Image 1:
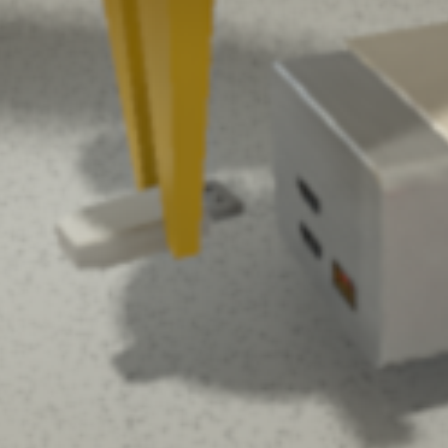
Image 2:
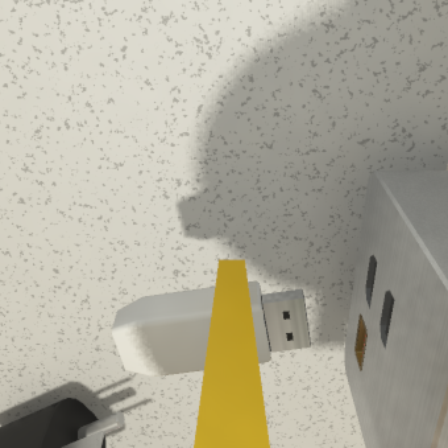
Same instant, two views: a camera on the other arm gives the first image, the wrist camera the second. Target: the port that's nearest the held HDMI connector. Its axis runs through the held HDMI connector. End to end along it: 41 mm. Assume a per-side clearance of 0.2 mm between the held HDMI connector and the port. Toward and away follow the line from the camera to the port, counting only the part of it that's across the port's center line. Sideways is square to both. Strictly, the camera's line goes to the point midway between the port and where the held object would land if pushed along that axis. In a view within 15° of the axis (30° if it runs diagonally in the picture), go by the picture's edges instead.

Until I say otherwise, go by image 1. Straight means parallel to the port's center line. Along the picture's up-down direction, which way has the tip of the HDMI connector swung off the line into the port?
Upward

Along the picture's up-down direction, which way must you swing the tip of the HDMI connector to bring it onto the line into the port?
Downward

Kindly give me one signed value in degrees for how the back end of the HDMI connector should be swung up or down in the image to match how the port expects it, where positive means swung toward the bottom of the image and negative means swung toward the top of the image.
-4.4°

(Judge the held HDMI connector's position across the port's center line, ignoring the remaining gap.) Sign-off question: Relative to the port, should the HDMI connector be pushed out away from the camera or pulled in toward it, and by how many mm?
In toward the camera, 1 mm

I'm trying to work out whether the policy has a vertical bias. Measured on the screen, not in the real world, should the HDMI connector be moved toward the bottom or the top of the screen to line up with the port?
Bottom

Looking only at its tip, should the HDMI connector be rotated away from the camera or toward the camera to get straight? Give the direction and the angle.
Toward the camera, 8.7°
